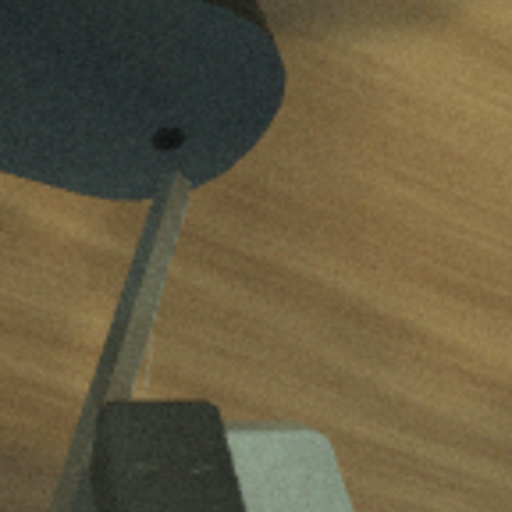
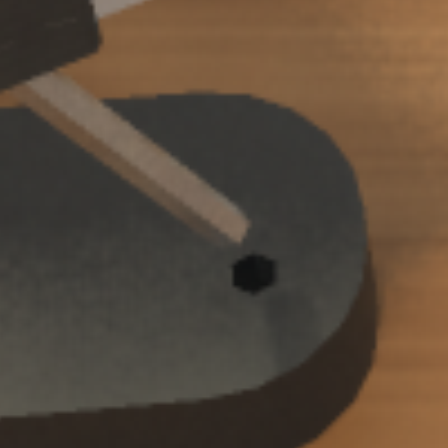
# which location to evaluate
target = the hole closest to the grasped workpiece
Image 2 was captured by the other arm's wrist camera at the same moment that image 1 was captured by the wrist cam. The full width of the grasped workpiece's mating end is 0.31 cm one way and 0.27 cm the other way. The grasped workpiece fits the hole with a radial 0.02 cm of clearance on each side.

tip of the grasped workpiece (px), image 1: [175, 184]
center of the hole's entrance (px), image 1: [168, 139]
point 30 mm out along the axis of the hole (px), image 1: [267, 480]
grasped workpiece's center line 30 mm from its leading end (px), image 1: [89, 460]
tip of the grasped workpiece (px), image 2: [232, 231]
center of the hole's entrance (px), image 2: [254, 273]
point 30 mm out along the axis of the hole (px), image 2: [197, 16]
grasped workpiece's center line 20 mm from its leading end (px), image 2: [48, 92]
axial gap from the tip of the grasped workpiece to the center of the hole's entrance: 5.4 mm
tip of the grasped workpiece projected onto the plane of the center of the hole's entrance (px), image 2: [242, 272]
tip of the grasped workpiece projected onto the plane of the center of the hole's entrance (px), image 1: [161, 135]
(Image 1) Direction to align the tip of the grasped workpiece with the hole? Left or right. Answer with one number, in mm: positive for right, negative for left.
0.5
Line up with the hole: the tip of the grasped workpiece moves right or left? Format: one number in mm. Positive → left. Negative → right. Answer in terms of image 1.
-0.5
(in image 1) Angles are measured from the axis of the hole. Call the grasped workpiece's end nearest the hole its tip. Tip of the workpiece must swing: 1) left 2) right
1
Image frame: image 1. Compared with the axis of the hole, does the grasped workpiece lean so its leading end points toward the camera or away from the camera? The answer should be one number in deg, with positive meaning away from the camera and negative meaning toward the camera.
20
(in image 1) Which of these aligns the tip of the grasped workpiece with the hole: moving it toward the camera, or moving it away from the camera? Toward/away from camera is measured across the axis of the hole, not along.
away
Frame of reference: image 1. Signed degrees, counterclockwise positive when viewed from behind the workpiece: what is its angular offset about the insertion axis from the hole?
+23
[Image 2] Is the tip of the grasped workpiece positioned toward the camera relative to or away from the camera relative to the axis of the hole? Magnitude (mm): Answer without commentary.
away, 0.3 mm
